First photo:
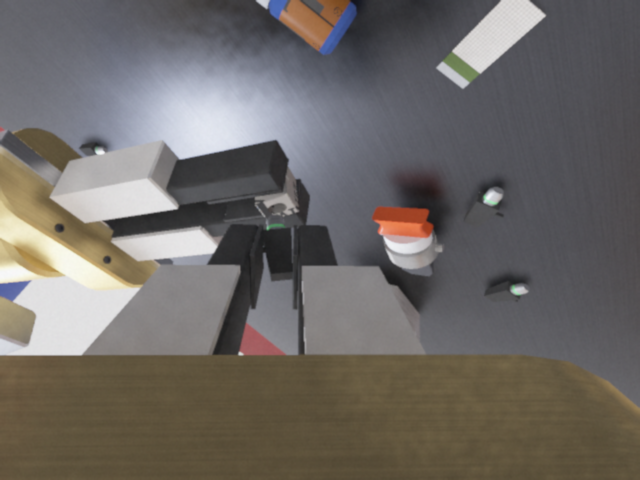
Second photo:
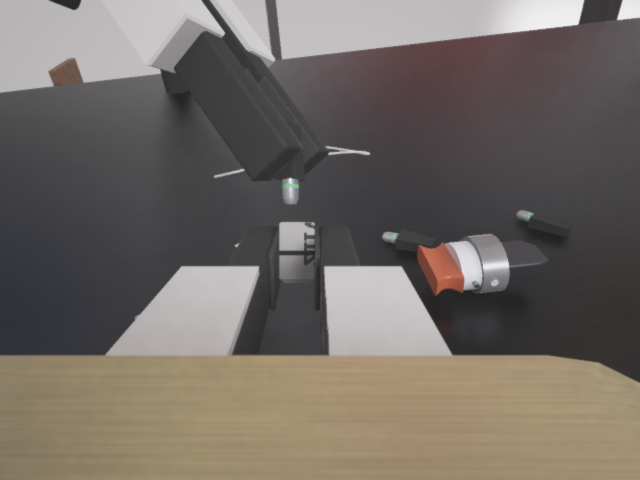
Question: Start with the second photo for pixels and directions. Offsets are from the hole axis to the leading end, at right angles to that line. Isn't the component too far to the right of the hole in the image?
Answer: No

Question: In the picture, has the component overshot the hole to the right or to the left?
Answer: It has overshot to the left.

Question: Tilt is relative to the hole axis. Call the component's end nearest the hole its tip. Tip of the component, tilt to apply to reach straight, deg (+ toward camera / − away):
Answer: -3°

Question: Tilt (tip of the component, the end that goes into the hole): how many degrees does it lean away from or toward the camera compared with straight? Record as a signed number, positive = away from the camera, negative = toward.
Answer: -3°

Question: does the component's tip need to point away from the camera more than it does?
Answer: yes
